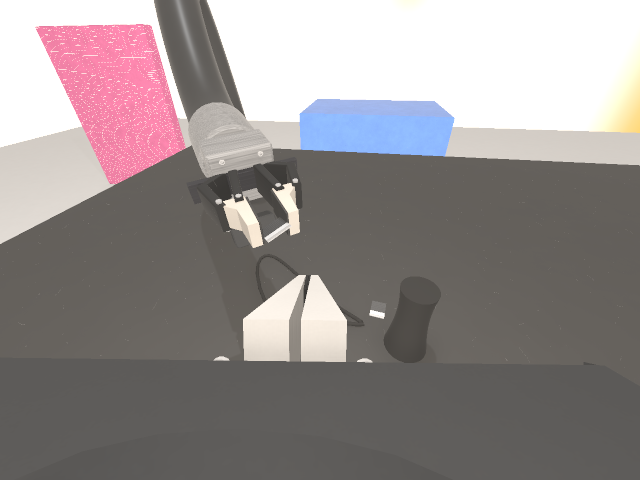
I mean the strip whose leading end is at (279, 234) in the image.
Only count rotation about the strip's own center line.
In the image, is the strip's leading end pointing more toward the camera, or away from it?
toward
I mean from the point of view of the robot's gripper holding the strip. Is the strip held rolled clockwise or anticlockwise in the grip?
clockwise
